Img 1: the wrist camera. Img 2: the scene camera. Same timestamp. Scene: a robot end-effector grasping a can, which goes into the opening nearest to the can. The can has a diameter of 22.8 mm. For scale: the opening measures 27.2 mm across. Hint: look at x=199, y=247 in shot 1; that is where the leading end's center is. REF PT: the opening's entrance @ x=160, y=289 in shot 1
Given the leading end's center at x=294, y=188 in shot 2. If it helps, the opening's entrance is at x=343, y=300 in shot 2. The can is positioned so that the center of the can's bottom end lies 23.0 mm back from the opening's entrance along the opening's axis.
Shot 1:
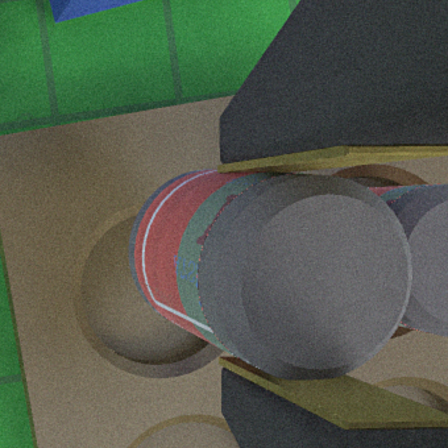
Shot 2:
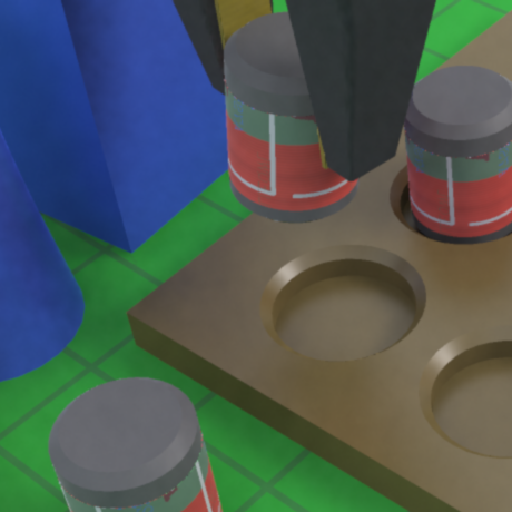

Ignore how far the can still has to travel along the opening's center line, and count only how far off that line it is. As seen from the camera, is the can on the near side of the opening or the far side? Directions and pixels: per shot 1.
near

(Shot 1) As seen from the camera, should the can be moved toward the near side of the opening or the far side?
far

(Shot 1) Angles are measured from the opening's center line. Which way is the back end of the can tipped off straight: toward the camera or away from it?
The back end is tipped away from the camera.

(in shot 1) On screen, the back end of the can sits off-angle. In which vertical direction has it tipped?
Down

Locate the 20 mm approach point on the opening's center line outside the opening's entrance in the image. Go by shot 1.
x=200, y=303

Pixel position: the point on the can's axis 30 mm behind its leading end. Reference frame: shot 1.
x=322, y=282

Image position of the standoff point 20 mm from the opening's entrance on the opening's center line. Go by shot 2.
x=331, y=219

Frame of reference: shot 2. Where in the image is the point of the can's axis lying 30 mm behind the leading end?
x=293, y=46

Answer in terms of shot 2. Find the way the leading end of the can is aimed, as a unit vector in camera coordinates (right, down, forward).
[-0.08, 0.70, 0.71]

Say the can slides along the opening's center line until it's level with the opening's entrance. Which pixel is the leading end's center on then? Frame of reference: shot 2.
x=309, y=281

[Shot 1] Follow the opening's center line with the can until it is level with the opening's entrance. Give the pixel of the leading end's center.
x=153, y=241

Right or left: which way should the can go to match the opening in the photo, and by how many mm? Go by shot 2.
Right, 5.7 mm

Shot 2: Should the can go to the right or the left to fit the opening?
It should go to the right.
